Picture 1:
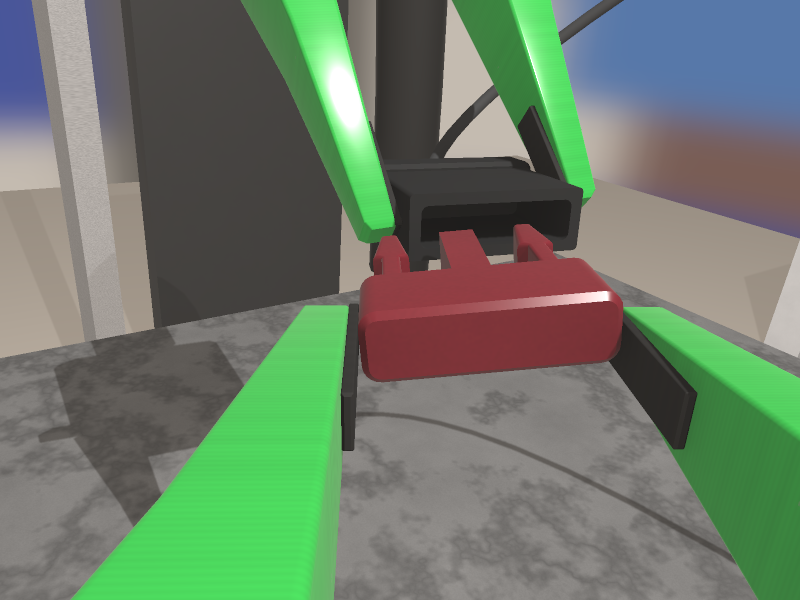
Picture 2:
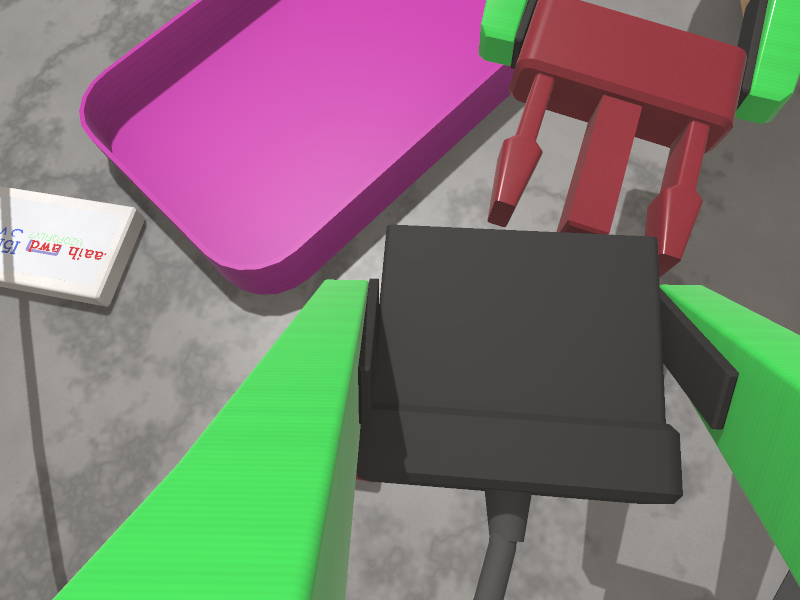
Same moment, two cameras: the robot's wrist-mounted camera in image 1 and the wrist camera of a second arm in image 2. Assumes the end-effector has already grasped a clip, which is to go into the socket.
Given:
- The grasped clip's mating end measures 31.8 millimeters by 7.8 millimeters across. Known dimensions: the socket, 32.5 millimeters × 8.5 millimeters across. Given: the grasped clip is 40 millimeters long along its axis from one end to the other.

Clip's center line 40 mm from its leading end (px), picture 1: x=492, y=341

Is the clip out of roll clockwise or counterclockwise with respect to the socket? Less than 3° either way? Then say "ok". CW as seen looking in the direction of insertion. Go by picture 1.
Counterclockwise

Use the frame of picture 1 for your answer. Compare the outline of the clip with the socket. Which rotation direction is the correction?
Clockwise
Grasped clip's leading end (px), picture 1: x=456, y=249
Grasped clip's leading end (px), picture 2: x=579, y=239
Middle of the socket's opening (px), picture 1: x=498, y=223

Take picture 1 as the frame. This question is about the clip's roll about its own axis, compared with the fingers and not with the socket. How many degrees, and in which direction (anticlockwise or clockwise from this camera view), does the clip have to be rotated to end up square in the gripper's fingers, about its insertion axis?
6°, clockwise

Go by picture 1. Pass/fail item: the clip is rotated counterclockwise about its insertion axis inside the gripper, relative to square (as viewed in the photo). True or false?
True
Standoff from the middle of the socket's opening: 3.6 mm

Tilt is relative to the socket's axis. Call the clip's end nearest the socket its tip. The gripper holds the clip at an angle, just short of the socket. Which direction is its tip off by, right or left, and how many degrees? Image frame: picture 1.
Right, 14 degrees

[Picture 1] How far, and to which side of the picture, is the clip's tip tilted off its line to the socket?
14° to the right

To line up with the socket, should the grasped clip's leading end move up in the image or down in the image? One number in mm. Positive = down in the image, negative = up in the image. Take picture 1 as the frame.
-3.5

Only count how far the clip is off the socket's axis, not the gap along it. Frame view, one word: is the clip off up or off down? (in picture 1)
down

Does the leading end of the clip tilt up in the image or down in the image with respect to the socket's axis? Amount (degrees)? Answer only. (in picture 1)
Up, 1°
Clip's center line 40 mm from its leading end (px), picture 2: x=634, y=38
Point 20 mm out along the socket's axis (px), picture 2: x=518, y=131
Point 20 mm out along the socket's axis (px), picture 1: x=546, y=251
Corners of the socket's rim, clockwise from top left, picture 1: x=421, y=206, x=572, y=199, x=567, y=239, x=420, y=249
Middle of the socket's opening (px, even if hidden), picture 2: x=514, y=249
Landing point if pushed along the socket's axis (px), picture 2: x=579, y=261
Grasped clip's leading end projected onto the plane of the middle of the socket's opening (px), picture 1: x=449, y=244

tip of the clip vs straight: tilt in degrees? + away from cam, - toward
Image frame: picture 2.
-4°

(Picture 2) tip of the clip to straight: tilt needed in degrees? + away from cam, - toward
+4°
